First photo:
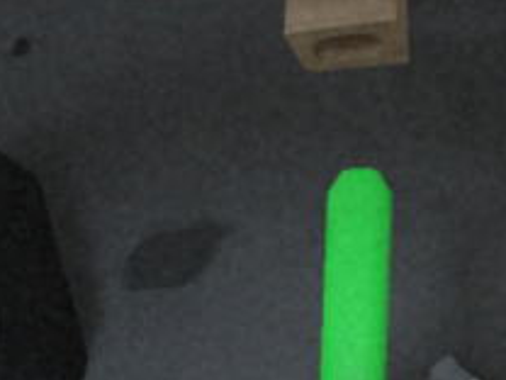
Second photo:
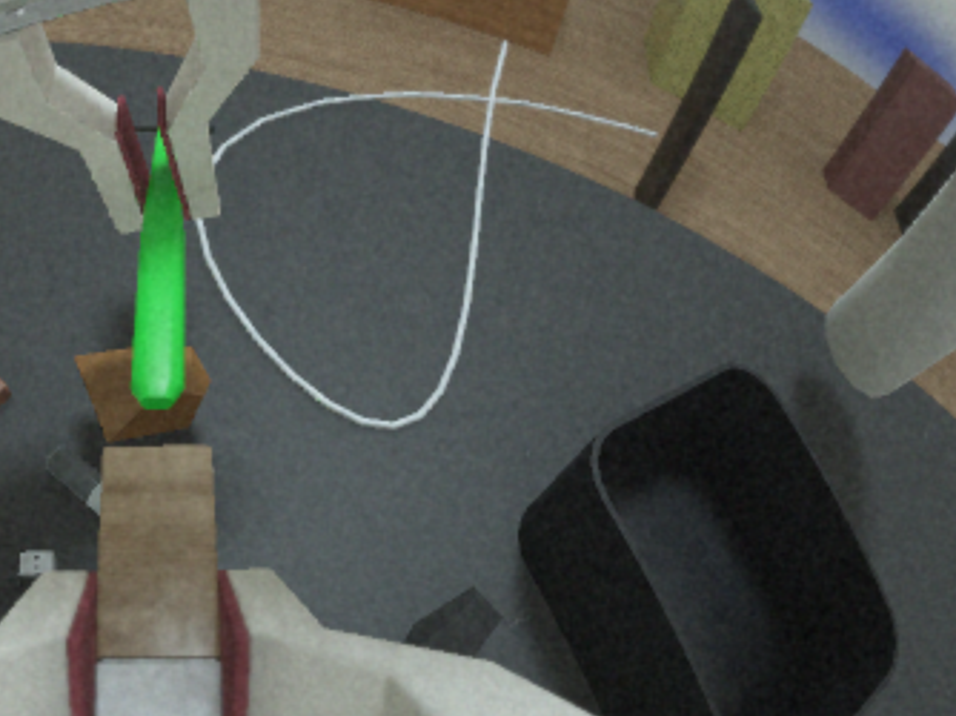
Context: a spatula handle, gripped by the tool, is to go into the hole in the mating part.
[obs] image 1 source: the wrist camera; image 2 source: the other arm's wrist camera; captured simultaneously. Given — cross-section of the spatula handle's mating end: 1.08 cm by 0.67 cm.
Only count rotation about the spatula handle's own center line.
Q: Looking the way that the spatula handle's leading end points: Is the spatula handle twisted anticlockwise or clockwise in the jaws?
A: Anticlockwise
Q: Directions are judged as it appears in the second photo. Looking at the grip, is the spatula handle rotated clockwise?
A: Yes
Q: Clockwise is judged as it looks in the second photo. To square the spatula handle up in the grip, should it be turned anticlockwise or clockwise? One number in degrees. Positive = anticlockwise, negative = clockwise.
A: 13
